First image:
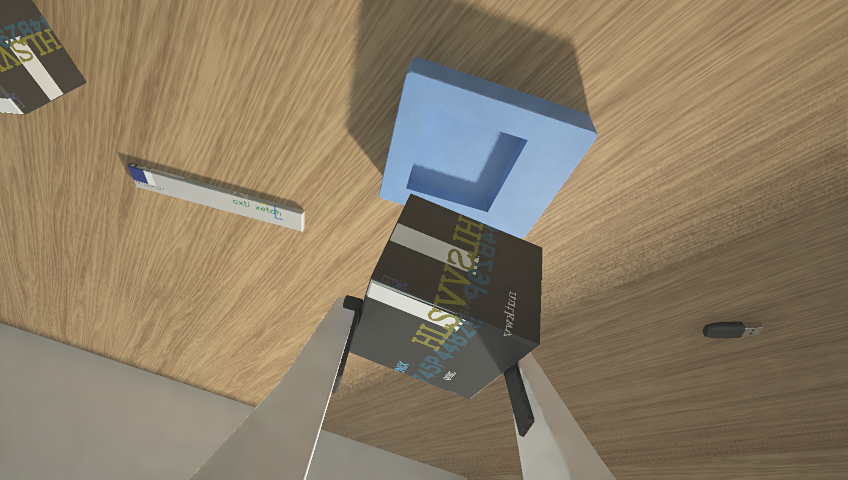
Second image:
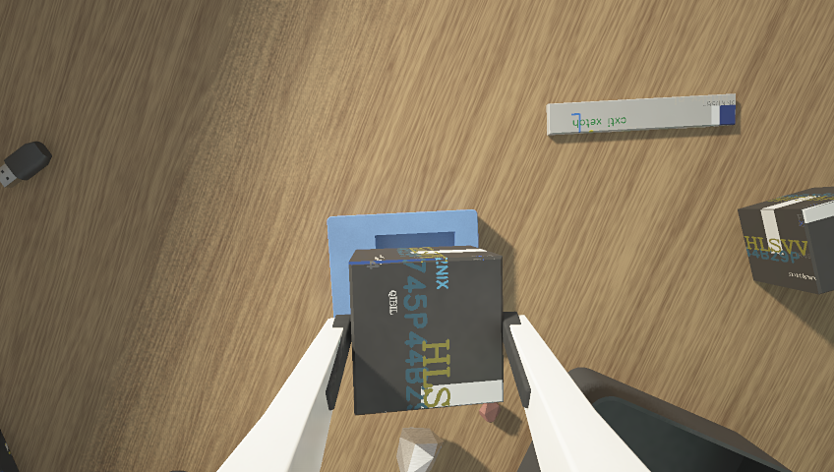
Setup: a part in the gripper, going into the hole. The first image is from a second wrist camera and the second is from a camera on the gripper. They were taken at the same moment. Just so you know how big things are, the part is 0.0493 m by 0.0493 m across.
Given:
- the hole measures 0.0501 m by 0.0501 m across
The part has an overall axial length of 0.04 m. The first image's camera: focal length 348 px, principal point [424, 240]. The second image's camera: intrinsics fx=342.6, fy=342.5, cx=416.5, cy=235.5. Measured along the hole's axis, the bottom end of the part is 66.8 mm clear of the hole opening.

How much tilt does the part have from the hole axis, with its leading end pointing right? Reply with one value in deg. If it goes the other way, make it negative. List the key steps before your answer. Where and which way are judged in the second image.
Leading end at [415, 303]
30 mm back along its center line: [425, 325]
If it were straight, that would be at [413, 327]
The difference has a component of 11.9 px right
At about 2.88 px/mm, that's 11.9 / 2.88 = 4.1 mm
Its rear end leans asin(4.1 / 30) = 8° that way, so its leading end points left
Answer: -8
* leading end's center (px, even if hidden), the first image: [453, 260]
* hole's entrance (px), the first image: [461, 166]
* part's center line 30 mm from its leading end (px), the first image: [435, 324]
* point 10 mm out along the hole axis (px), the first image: [460, 177]
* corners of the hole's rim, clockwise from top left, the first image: [429, 108], [528, 140], [487, 212], [405, 188]
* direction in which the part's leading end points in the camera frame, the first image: [0.26, -0.68, 0.69]
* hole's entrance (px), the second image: [416, 273]
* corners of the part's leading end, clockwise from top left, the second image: [358, 251], [467, 247], [469, 353], [362, 360]
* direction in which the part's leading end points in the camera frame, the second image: [-0.12, -0.06, 0.99]
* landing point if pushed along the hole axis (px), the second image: [418, 274]
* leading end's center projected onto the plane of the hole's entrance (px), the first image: [461, 164]
